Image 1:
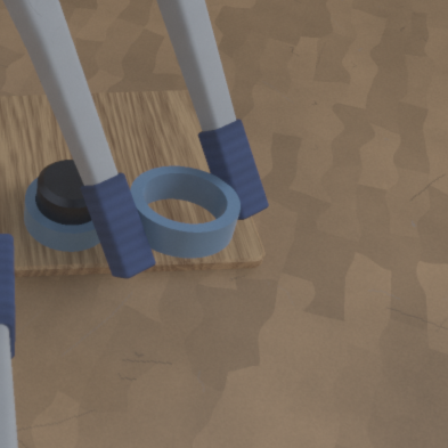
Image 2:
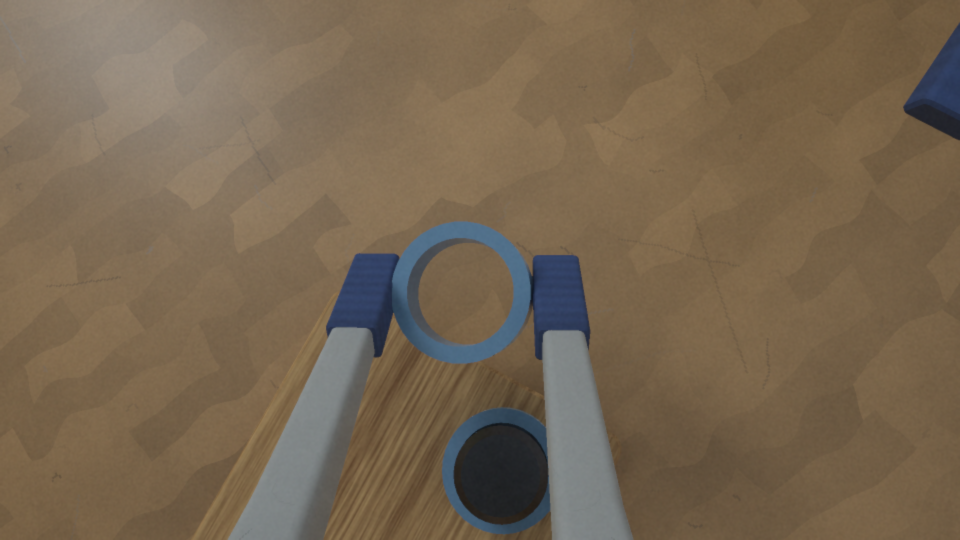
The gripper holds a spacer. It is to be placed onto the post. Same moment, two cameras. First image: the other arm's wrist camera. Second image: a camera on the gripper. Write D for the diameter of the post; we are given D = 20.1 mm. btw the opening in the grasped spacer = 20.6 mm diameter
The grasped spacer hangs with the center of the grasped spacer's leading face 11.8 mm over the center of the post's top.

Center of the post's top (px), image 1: (72, 178)
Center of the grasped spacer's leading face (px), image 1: (178, 223)
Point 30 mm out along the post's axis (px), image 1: (81, 96)
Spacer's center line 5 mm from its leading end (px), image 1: (182, 208)
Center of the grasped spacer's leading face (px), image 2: (467, 293)
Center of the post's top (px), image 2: (500, 475)
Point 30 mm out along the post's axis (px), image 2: (492, 500)
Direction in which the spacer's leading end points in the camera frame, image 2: [0.15, 0.07, 0.99]
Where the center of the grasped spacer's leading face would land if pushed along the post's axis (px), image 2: (472, 301)
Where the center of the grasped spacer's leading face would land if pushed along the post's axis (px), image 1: (170, 253)

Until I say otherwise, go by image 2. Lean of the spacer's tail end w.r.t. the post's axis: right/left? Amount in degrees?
Left, 5°

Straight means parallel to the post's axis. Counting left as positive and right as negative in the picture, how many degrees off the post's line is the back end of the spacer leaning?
5°

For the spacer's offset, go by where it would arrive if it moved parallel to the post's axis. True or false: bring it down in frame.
True

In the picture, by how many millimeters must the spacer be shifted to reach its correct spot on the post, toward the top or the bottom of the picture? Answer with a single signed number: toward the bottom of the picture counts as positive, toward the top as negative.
+37 mm

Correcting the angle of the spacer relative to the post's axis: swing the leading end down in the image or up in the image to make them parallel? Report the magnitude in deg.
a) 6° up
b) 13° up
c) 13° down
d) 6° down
d

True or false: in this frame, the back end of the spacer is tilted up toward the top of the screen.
False
